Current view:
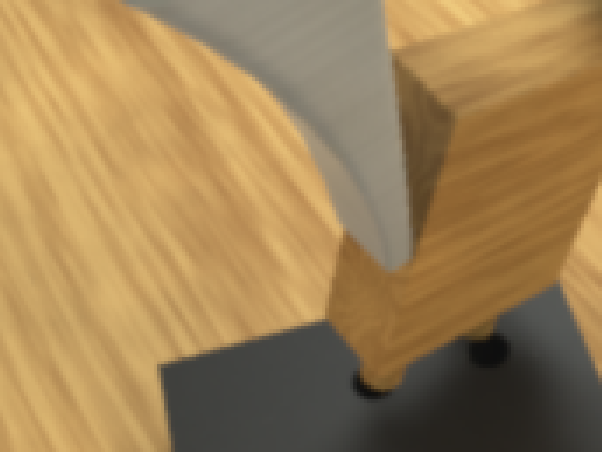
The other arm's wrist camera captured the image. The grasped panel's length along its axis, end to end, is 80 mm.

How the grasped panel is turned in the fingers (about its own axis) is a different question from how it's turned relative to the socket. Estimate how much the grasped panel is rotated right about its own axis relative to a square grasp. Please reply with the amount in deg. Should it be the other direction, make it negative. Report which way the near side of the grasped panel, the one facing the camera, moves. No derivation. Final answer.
-1

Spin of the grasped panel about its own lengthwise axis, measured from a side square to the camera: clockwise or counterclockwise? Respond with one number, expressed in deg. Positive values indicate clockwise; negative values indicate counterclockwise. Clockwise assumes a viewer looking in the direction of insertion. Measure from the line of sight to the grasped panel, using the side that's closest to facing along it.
+36

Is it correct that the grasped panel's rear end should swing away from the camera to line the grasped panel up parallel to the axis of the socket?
no

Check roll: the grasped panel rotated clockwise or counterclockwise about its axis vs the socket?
counterclockwise
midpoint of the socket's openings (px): [431, 365]
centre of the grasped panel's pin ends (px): [428, 348]
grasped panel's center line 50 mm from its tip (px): [486, 177]
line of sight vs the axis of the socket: 33 degrees
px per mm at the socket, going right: 4.7
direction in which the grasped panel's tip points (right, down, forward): [-0.30, 0.62, 0.72]
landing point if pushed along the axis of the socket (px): [430, 365]
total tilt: 17 degrees
